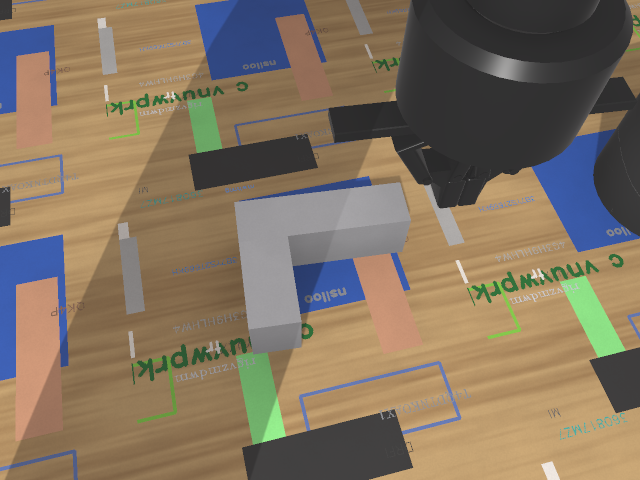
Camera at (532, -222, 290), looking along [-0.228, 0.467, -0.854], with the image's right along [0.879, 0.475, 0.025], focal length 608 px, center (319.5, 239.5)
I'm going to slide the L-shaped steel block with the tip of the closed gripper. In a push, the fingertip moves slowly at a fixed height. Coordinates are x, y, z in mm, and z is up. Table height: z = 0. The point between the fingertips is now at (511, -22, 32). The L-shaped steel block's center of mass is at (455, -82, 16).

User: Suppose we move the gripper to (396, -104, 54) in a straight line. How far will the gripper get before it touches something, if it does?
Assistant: All the way
